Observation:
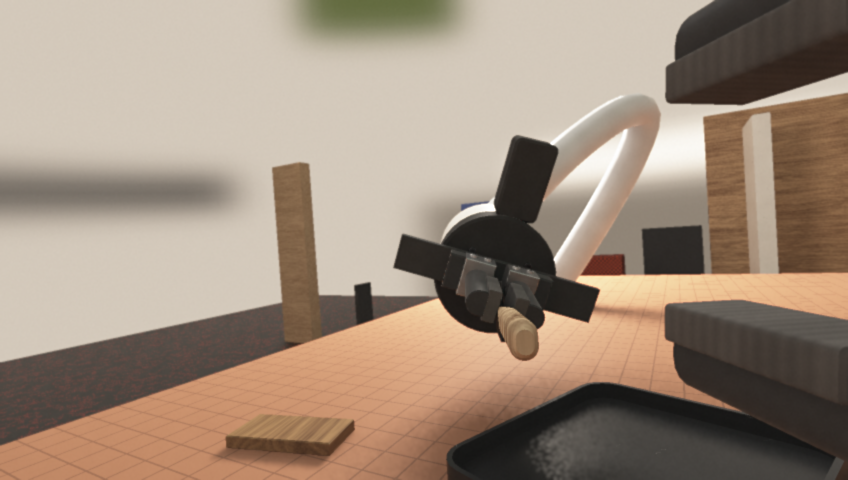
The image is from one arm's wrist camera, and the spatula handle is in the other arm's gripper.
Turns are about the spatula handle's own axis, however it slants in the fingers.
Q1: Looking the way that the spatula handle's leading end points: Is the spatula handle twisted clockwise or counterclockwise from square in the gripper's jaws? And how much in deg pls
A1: 19 deg clockwise
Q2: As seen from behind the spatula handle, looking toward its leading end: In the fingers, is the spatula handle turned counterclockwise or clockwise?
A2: clockwise
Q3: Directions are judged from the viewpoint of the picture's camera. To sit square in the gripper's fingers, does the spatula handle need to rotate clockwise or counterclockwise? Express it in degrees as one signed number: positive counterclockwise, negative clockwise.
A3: -19
